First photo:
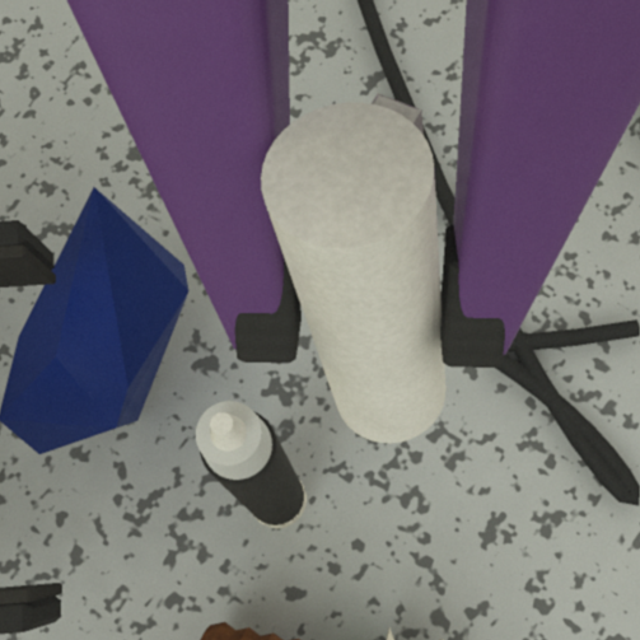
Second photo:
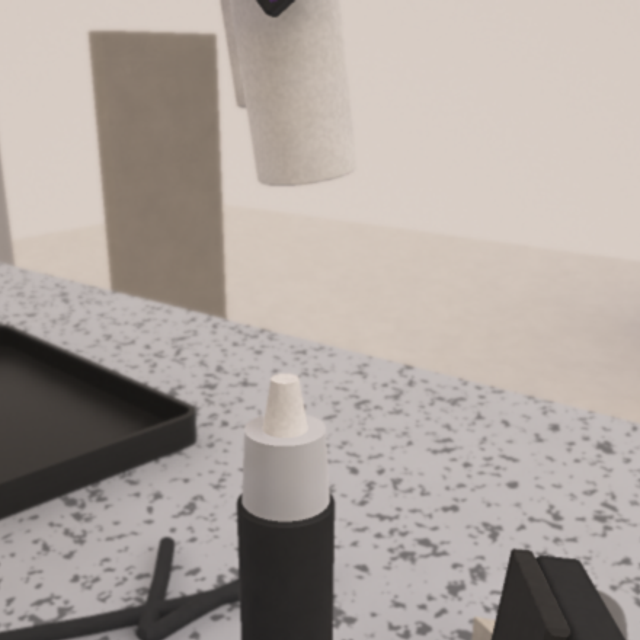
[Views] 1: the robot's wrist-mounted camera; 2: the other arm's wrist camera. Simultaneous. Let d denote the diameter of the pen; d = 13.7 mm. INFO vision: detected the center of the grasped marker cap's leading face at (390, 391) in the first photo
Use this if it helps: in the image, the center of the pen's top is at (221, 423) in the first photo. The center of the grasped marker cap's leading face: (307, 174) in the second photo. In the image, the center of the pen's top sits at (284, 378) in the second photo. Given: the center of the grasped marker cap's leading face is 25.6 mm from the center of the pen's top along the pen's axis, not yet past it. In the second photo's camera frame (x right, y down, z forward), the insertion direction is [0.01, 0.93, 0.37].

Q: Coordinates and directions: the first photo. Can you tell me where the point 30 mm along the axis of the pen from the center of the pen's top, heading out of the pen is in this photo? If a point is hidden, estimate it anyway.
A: (189, 380)
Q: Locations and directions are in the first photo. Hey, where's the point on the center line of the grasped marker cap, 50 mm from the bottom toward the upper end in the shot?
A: (355, 216)
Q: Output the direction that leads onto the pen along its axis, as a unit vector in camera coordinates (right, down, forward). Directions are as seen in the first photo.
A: [0.01, 0.29, 0.96]
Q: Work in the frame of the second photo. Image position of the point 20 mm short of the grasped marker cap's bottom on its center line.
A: (291, 47)
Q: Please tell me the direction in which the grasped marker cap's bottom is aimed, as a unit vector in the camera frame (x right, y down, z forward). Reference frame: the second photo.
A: [0.14, 0.89, 0.43]
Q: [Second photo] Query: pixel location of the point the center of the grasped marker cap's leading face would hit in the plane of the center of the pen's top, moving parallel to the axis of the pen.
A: (306, 319)
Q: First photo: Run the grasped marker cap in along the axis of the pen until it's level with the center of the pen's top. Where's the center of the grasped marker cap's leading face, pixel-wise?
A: (388, 426)
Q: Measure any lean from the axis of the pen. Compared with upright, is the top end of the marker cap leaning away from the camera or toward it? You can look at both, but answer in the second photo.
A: toward
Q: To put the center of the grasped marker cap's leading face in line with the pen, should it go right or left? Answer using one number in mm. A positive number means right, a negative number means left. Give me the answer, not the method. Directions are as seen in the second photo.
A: -4
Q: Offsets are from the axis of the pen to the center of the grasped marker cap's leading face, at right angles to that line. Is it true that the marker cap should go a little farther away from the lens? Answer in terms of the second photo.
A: No
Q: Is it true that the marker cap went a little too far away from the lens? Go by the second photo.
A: Yes
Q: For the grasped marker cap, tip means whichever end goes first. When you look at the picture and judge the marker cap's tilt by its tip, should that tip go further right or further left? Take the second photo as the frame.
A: The tip should go further left.
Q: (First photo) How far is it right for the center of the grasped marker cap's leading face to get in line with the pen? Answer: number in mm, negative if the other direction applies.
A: -30
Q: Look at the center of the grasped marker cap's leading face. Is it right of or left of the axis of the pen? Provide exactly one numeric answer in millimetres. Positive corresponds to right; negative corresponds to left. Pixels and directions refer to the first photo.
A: 30
